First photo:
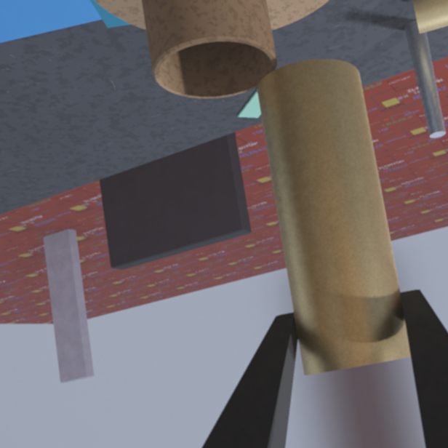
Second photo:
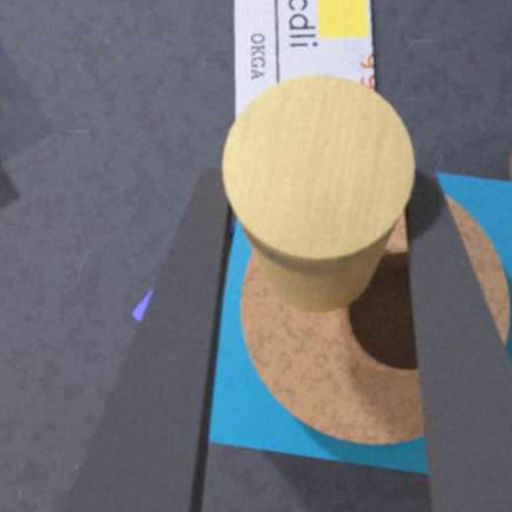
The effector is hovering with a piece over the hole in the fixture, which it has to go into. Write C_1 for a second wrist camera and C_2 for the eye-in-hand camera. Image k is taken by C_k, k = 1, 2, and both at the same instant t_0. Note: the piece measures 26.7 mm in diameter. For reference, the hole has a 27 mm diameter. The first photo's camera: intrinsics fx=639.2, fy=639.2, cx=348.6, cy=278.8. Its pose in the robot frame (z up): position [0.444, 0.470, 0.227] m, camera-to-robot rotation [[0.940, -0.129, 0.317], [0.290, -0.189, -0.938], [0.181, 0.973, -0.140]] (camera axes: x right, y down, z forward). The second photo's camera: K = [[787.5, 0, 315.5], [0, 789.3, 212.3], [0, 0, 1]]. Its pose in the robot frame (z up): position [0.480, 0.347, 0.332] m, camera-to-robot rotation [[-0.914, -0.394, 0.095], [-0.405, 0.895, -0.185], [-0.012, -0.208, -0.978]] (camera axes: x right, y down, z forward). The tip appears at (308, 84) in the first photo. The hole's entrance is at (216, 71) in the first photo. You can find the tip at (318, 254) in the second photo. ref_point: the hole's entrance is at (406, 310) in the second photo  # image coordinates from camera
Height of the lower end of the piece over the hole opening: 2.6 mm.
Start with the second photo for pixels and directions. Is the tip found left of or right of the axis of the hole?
left
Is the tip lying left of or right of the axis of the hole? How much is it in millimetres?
20.3 mm left
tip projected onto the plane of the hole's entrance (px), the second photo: (318, 256)
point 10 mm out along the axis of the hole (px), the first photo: (222, 110)
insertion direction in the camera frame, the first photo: [-0.18, -0.97, 0.14]
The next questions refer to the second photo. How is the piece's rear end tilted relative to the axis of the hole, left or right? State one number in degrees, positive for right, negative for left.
1
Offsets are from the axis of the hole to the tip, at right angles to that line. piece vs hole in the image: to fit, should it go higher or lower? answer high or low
low
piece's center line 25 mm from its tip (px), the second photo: (318, 232)
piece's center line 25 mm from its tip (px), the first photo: (325, 177)
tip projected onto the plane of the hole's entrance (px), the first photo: (307, 75)
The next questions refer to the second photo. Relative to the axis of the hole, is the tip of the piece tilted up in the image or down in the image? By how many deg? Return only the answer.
1° down
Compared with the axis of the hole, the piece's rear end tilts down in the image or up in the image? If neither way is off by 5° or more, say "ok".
ok
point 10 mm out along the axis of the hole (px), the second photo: (411, 305)
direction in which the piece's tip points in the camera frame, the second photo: [0.00, 0.22, 0.97]
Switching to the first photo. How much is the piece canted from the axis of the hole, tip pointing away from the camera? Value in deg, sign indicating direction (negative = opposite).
-1
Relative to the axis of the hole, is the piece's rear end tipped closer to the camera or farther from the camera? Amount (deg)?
1° farther
